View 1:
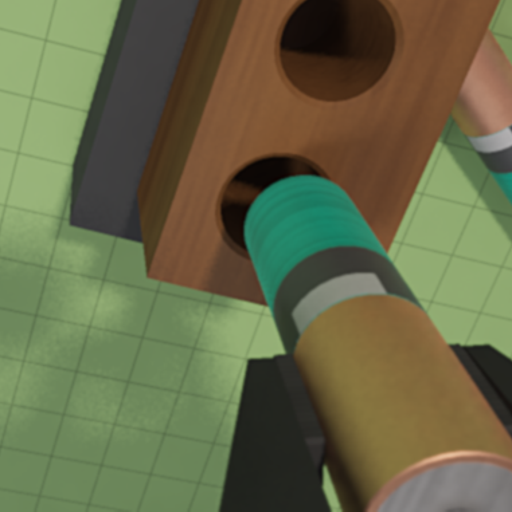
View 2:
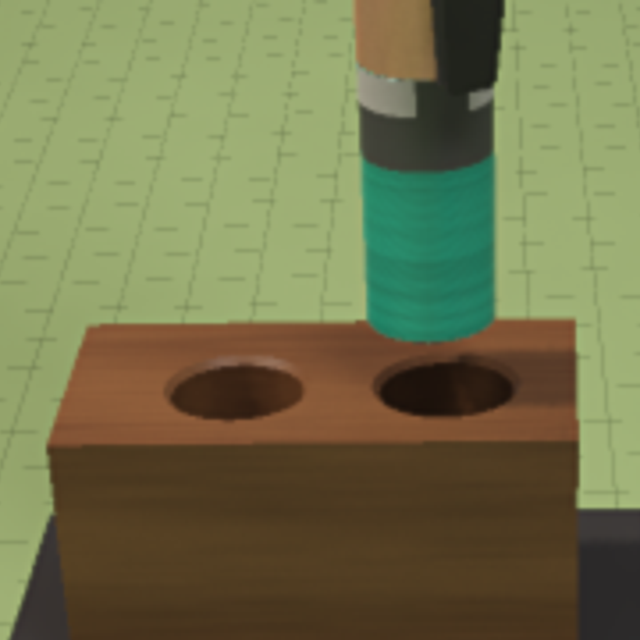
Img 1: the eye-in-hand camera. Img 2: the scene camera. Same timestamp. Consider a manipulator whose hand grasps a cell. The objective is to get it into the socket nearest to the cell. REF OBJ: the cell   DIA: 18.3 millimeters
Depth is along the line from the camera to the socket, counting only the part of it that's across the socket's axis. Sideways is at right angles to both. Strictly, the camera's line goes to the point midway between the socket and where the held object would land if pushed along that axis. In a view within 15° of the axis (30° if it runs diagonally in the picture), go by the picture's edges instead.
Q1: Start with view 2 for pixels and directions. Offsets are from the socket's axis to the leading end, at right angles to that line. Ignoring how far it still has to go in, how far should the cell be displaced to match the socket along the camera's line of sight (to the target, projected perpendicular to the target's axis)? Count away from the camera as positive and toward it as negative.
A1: -1.5 mm
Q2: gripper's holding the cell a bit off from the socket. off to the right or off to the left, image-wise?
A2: to the left
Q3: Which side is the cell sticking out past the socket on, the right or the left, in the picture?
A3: left
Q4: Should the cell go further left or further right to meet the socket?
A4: right
